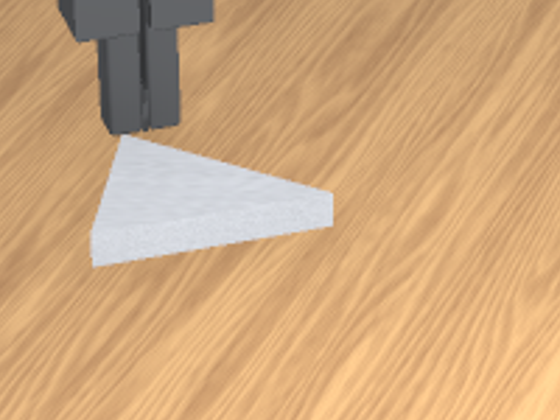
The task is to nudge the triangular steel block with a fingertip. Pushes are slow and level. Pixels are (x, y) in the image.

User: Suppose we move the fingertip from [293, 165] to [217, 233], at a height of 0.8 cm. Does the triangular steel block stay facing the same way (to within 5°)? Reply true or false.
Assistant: false
